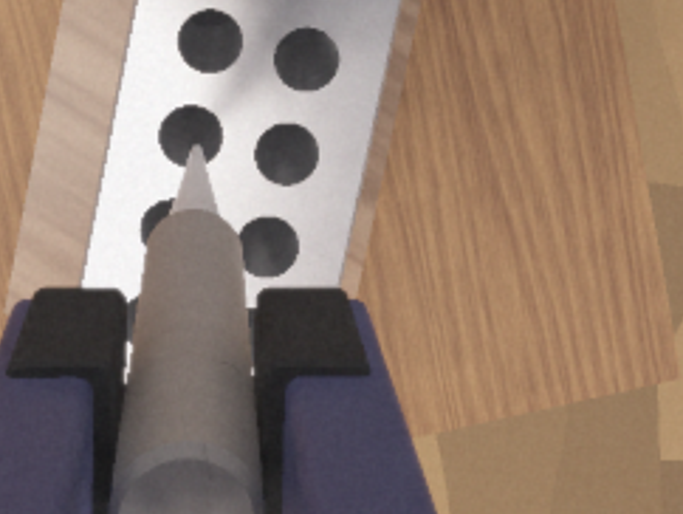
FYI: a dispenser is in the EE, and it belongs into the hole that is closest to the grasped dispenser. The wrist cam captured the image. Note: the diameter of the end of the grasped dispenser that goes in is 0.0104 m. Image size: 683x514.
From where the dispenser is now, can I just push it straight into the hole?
Not yet. Shift the dispenser 1.3 mm left. Then slide it straight in.
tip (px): (196, 150)
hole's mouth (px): (190, 136)
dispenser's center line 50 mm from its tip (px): (193, 279)
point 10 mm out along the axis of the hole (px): (189, 154)
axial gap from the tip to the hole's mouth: 8.3 mm
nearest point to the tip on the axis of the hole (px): (190, 151)
